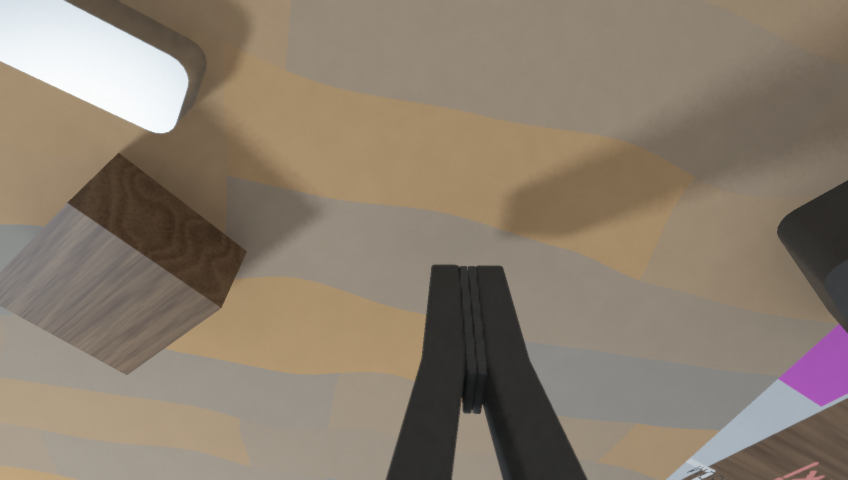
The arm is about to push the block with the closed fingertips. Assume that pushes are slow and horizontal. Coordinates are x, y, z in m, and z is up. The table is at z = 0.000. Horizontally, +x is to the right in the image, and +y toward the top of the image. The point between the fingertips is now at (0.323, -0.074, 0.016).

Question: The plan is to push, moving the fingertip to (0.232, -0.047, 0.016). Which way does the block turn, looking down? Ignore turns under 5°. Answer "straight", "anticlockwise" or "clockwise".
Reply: anticlockwise

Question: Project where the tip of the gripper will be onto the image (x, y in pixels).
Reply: (35, 187)

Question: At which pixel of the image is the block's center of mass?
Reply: (122, 271)

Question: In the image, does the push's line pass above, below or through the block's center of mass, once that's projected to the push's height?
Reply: Above it

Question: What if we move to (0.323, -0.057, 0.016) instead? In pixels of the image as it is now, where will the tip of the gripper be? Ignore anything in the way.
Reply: (469, 229)
